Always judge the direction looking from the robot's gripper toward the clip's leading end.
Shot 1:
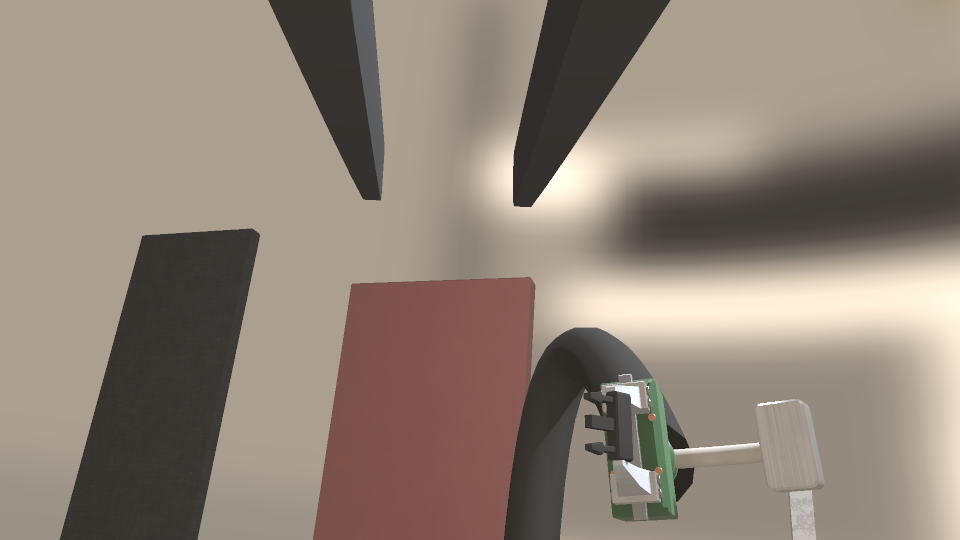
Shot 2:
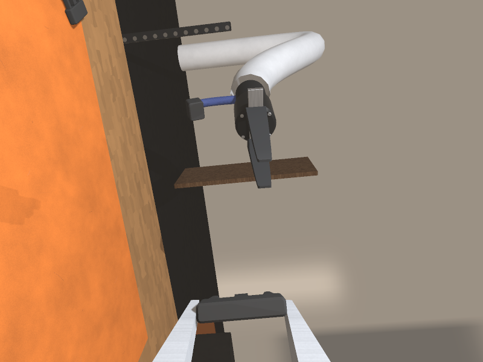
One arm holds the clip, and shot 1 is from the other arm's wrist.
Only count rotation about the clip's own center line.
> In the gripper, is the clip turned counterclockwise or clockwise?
Counterclockwise
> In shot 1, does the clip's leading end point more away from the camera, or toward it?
Toward
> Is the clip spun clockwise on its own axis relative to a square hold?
No
